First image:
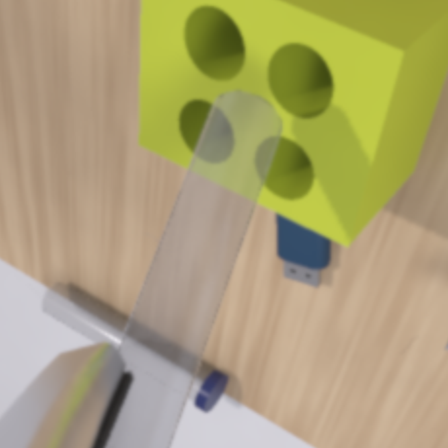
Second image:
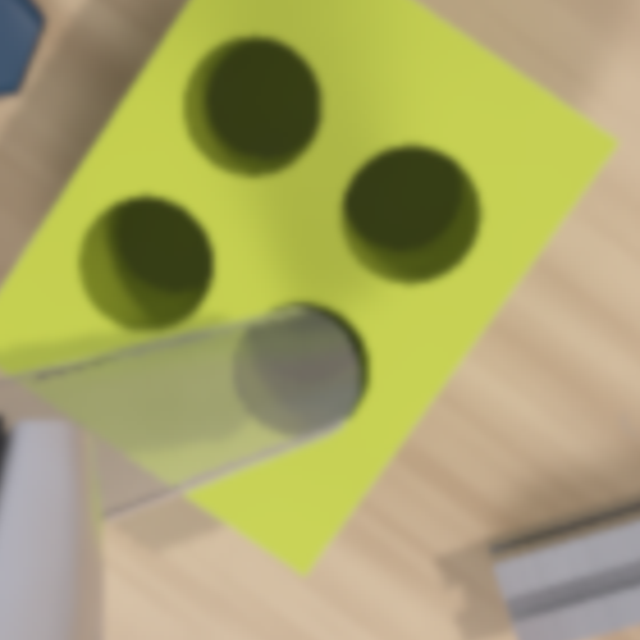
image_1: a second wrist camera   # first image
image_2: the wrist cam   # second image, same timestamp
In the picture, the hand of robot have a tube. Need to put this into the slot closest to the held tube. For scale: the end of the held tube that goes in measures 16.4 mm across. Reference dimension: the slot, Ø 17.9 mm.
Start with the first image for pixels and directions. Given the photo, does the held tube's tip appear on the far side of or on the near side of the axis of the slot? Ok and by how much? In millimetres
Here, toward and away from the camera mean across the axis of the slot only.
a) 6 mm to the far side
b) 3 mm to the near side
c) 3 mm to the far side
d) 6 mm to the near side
c
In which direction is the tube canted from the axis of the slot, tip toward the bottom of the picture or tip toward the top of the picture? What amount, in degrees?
Up, 25 degrees
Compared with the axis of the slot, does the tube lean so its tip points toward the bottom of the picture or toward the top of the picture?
Up
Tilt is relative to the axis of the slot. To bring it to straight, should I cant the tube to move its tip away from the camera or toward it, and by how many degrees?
Tip away from the camera, 9°
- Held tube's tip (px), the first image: (249, 114)
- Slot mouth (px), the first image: (300, 81)
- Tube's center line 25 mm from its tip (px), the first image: (214, 207)
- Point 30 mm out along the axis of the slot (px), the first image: (232, 135)
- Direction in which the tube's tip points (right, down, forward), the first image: [0.29, -0.91, 0.31]
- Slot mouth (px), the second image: (301, 370)
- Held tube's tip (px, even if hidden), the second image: (301, 373)
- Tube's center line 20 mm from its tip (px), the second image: (216, 400)
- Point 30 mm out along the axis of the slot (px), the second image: (295, 415)
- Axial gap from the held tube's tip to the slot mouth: 19 mm
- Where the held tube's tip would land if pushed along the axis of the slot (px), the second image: (305, 348)
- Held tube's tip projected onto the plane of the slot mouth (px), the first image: (289, 82)
